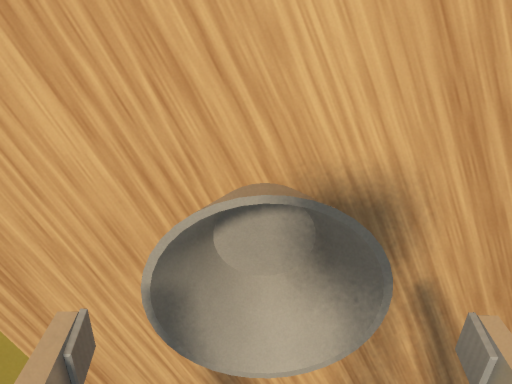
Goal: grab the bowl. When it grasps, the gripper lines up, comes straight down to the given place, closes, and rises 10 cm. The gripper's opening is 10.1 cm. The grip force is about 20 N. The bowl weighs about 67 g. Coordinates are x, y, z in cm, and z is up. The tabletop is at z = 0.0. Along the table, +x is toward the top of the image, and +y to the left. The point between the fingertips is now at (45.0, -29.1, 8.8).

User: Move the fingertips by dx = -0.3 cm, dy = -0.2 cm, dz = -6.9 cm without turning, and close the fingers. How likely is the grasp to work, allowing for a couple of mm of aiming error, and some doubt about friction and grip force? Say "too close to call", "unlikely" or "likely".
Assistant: likely

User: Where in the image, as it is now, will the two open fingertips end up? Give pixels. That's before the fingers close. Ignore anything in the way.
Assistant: (146, 196) and (402, 200)

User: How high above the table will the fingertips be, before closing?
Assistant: 1.9 cm

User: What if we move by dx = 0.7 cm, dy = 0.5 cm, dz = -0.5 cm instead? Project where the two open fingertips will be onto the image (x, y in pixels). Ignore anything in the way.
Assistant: (73, 293) and (441, 296)

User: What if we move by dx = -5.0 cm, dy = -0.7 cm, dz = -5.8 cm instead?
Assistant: (166, 302) and (402, 304)

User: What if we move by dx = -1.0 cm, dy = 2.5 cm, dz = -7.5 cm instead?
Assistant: (84, 201) and (330, 205)
